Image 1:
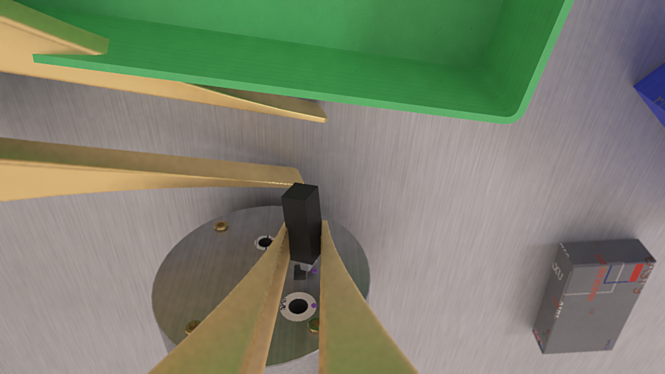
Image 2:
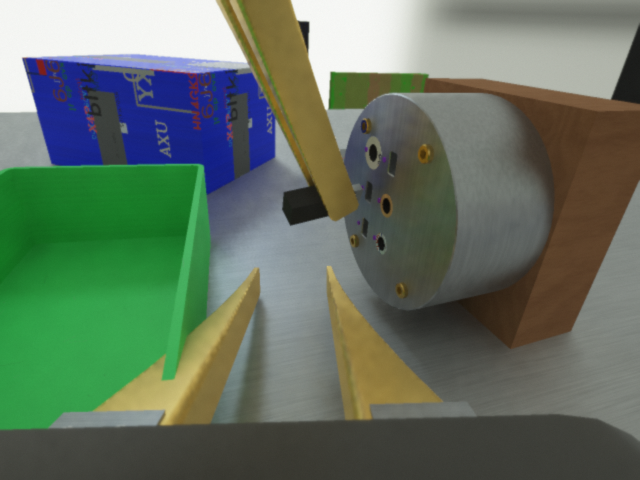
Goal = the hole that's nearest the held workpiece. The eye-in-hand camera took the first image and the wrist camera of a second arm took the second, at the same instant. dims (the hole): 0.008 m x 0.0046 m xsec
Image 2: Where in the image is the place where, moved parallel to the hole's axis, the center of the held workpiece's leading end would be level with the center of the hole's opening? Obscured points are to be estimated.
(364, 191)
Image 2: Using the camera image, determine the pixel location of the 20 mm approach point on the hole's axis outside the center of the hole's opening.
(323, 196)
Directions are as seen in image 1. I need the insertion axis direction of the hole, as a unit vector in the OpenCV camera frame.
[0.00, 0.81, 0.59]
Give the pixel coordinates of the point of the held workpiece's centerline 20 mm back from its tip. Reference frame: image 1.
(303, 221)
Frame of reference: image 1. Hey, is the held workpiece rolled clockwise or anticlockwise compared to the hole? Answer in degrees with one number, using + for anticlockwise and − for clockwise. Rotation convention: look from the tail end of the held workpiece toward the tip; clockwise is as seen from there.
-24.6
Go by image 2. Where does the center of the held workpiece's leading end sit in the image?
(359, 192)
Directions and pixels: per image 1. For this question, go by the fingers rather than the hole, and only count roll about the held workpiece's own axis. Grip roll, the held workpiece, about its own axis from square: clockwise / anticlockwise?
Clockwise
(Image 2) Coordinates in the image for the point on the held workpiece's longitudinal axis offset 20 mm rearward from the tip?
(316, 202)
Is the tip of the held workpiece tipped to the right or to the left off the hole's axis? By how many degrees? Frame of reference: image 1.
3.3 degrees right
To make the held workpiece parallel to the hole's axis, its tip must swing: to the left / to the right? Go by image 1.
Left
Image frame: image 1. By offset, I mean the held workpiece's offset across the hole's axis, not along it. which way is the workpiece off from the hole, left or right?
right
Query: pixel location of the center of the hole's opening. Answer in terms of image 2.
(368, 192)
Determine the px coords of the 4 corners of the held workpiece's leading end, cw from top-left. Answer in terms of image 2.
(359, 183), (363, 189), (359, 200), (355, 194)
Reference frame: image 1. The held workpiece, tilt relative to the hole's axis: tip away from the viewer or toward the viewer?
Toward
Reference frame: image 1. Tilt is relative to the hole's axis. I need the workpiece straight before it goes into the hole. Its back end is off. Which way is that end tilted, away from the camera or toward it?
Away from the camera.
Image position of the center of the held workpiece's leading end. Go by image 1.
(309, 265)
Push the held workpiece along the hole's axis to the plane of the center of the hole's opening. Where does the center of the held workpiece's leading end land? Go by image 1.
(309, 269)
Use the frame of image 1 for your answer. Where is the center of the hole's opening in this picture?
(299, 271)
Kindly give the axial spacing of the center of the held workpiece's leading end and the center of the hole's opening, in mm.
2
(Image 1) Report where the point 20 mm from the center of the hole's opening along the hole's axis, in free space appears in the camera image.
(297, 232)
